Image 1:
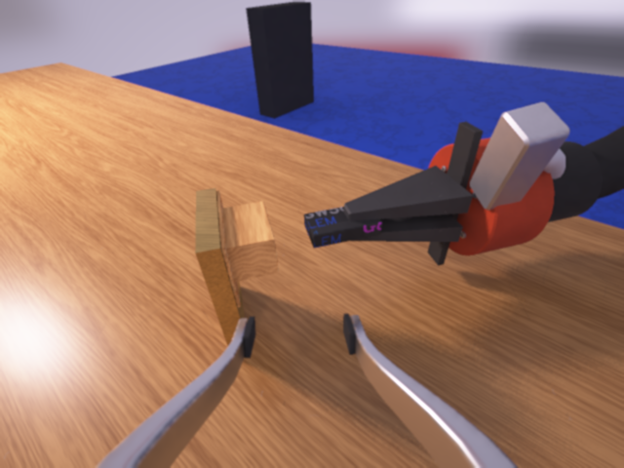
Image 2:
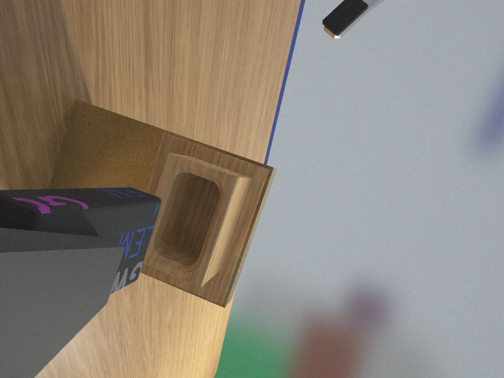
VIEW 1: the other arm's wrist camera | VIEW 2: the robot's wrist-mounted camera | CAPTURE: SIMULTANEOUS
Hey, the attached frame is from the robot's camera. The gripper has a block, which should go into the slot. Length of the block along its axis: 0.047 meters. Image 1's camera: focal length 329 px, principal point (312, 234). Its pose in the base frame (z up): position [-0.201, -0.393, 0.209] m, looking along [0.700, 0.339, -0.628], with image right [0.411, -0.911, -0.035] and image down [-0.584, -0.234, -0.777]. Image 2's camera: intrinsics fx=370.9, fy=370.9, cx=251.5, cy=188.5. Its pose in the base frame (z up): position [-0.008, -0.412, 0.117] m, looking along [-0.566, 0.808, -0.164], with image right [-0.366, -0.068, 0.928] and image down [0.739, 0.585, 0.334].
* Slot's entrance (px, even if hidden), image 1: (271, 235)
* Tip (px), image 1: (308, 230)
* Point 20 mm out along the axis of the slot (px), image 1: (301, 229)
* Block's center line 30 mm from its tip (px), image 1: (350, 222)
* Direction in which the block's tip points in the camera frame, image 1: [-0.97, 0.19, -0.18]
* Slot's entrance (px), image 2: (184, 219)
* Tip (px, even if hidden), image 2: (132, 234)
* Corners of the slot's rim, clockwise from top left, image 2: (175, 168), (222, 185), (192, 271), (147, 252)
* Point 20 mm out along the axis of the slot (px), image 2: (160, 226)
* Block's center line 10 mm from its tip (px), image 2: (113, 239)
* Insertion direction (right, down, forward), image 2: [0.18, -0.02, 0.98]
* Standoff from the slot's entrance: 25.4 mm
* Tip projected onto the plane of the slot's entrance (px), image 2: (168, 224)
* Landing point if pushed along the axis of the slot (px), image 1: (271, 238)
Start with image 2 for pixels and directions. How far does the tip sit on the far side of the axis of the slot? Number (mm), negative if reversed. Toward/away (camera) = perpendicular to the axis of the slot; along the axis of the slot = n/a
6.3
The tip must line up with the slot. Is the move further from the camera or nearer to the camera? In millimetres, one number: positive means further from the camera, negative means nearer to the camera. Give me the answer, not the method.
-6.3
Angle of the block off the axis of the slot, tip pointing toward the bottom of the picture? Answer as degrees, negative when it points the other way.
0.0
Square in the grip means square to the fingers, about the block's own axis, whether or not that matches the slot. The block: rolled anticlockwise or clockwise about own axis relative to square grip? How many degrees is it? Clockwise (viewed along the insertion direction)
Anticlockwise, 1.0 degrees
